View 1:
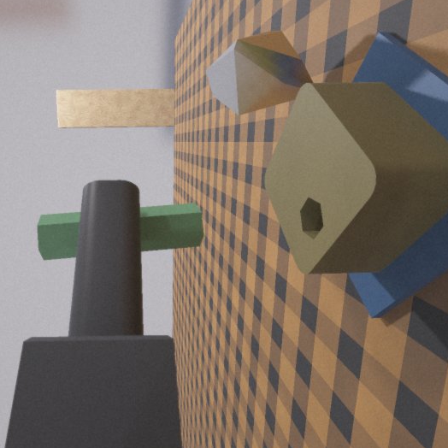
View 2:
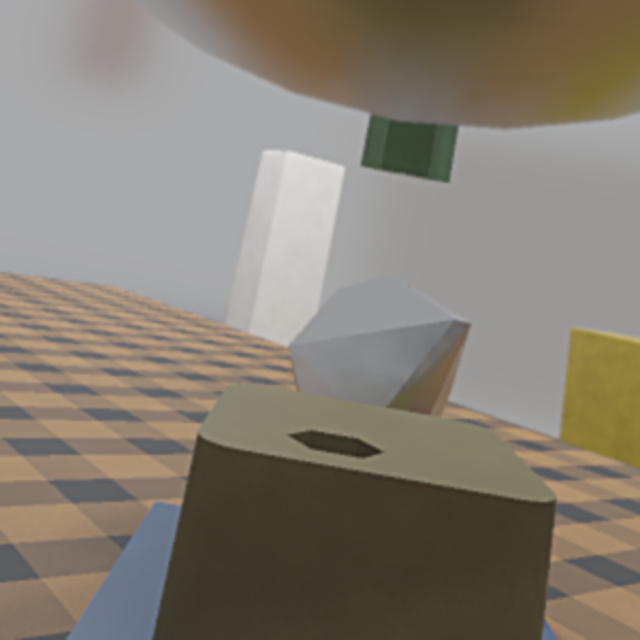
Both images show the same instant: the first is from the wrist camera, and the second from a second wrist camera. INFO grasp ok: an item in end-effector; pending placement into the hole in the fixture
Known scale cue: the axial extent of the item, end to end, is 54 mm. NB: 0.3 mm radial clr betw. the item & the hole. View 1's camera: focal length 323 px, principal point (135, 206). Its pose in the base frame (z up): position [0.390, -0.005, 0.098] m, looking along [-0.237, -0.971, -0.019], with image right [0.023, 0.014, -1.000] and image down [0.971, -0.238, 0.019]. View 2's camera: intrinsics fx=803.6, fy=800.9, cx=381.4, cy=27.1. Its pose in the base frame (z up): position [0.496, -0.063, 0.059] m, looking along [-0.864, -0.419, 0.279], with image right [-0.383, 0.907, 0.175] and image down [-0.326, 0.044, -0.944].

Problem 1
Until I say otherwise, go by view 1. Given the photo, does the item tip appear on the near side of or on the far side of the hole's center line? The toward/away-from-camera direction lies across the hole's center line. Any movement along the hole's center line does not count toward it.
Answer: Near side
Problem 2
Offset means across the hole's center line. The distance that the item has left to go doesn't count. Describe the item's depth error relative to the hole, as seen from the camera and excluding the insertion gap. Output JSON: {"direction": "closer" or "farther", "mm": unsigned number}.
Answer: {"direction": "closer", "mm": 5}
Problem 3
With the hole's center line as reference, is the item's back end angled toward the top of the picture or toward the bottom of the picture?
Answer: Down
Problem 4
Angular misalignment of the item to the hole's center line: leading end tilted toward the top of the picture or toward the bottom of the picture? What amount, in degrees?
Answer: 3.5 deg up
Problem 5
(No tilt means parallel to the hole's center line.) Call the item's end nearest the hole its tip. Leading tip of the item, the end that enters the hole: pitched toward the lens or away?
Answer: Away
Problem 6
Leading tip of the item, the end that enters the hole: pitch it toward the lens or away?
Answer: Toward the lens
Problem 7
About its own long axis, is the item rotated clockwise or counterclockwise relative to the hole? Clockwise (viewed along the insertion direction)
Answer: Clockwise
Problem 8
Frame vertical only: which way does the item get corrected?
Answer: Toward the top
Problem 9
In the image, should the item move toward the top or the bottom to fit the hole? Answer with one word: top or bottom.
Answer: top
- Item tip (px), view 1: (197, 224)
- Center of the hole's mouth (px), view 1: (311, 218)
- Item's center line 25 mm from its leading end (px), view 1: (126, 230)
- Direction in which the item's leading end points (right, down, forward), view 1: [0.99, -0.08, 0.08]
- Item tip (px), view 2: (404, 174)
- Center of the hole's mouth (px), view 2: (335, 443)
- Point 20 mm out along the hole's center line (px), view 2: (358, 312)
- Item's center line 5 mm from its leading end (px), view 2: (409, 145)
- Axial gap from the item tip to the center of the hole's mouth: 43 mm
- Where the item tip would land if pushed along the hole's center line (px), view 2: (357, 454)
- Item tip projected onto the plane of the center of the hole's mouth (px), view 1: (319, 222)
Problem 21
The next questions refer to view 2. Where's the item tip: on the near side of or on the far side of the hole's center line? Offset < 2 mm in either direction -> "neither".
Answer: Near side
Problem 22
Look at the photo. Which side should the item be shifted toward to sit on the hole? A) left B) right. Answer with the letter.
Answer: A
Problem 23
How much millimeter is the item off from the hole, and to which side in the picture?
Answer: 4 mm to the right
